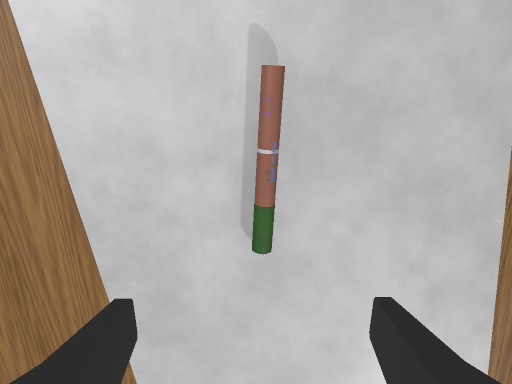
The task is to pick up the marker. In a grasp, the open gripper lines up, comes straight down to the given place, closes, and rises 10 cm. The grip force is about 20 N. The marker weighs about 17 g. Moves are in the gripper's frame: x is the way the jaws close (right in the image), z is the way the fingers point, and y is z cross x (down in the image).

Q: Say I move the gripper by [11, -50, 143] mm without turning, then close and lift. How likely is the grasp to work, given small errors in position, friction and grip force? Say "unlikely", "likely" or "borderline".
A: likely

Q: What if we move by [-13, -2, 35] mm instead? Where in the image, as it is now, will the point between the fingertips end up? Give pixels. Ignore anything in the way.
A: [224, 262]

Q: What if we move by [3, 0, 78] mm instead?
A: [258, 226]

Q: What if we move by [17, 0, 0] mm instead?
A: [299, 316]

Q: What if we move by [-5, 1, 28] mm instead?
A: [241, 275]
